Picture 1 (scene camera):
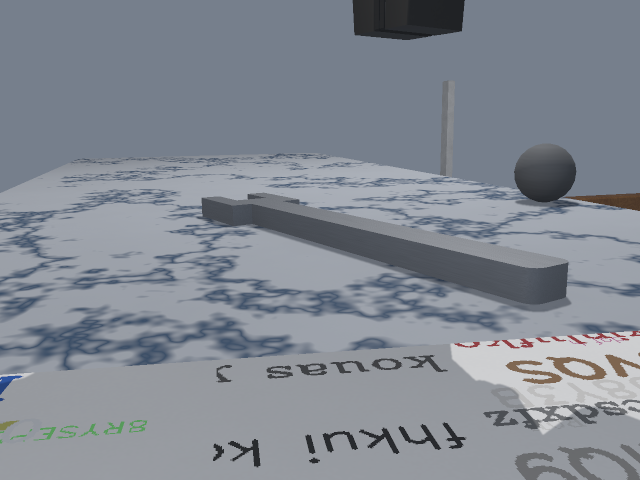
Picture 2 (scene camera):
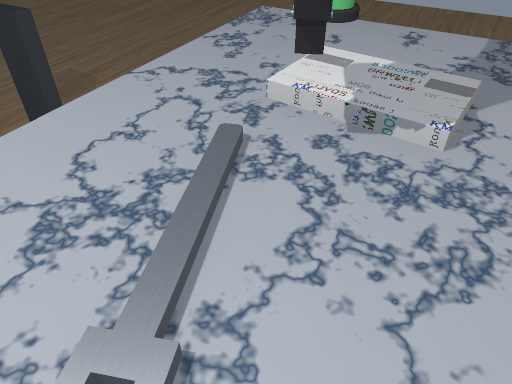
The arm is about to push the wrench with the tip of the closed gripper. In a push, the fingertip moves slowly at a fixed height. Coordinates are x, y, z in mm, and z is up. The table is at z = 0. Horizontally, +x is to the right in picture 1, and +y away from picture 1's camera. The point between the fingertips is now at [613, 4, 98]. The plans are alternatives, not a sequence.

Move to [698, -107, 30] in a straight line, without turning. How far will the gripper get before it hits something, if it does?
All the way

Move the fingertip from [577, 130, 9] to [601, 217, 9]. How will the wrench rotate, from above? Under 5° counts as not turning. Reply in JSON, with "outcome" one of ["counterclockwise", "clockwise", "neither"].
{"outcome": "neither"}

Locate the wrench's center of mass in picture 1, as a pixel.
[326, 227]

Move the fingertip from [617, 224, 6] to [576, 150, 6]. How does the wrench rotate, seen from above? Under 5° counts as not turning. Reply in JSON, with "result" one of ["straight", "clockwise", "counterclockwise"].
{"result": "straight"}

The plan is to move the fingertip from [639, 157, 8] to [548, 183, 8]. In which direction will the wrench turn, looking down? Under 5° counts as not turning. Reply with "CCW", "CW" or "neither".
neither

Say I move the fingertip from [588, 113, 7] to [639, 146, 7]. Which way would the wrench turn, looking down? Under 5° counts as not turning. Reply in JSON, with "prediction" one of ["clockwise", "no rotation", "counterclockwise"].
{"prediction": "counterclockwise"}

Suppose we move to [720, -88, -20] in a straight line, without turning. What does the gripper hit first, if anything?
The book

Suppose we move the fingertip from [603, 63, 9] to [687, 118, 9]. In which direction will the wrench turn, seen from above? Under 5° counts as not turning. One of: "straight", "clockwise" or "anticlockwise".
anticlockwise

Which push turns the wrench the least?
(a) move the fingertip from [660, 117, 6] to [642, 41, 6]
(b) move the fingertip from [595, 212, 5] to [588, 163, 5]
(b)
